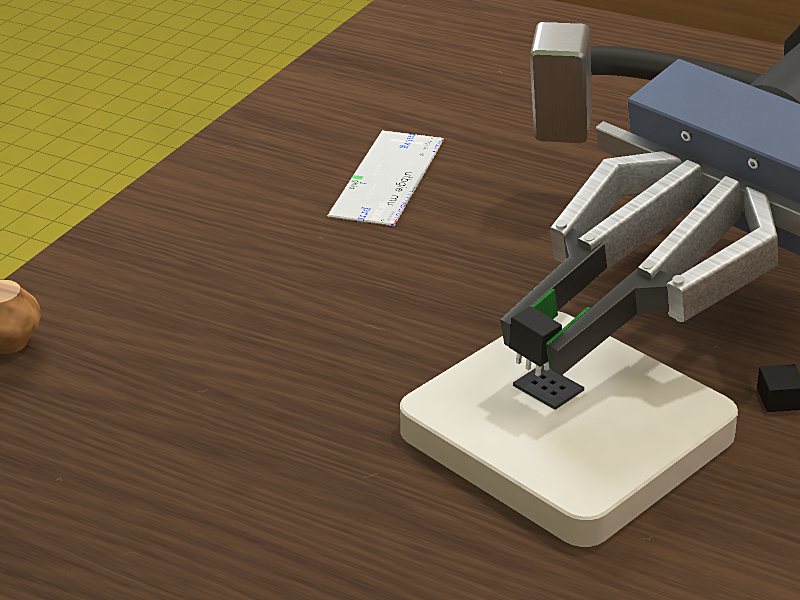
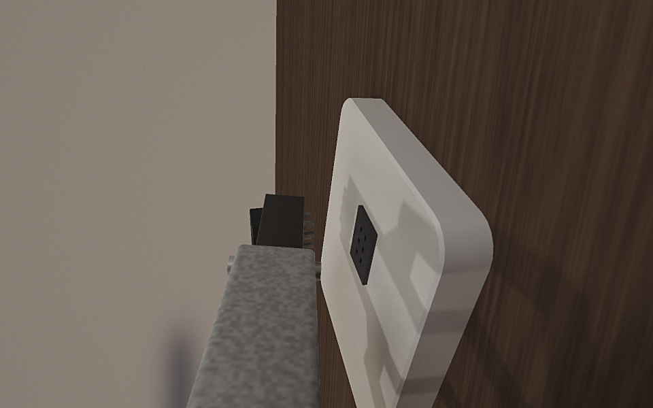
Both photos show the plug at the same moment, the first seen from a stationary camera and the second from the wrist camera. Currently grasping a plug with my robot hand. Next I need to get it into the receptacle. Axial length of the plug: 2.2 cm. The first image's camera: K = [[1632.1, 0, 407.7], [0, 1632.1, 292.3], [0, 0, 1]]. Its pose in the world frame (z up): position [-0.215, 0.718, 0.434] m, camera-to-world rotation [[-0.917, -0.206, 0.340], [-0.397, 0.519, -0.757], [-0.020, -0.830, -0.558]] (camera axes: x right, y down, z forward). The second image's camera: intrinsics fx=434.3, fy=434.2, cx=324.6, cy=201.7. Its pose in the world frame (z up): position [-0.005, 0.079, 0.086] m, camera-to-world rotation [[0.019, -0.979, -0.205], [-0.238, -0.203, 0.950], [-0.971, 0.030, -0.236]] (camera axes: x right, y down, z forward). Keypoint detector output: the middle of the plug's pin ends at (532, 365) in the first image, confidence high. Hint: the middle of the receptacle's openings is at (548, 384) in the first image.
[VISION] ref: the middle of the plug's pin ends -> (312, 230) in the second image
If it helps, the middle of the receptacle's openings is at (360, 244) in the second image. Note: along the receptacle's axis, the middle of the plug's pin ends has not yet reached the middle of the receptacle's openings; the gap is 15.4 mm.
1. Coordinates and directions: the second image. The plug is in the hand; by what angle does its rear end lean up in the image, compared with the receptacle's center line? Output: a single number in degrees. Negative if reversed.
-3
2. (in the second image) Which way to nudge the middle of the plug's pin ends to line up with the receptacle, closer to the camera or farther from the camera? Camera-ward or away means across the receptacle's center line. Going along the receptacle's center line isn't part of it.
Closer
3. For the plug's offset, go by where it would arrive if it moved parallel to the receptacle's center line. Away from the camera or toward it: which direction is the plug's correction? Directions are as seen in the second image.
Toward the camera.
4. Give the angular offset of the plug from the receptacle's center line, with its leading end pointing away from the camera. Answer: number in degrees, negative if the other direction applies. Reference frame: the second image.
-2
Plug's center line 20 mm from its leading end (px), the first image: (536, 325)
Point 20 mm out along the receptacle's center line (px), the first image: (549, 344)
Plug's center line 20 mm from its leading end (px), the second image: (258, 235)
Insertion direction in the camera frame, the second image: [0.97, -0.03, 0.24]
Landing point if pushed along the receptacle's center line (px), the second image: (352, 228)
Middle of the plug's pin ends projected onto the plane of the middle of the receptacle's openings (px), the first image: (531, 397)
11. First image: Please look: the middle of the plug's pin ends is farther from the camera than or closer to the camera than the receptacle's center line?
Closer
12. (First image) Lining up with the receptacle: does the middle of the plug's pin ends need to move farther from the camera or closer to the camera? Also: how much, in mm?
Farther, 8.6 mm
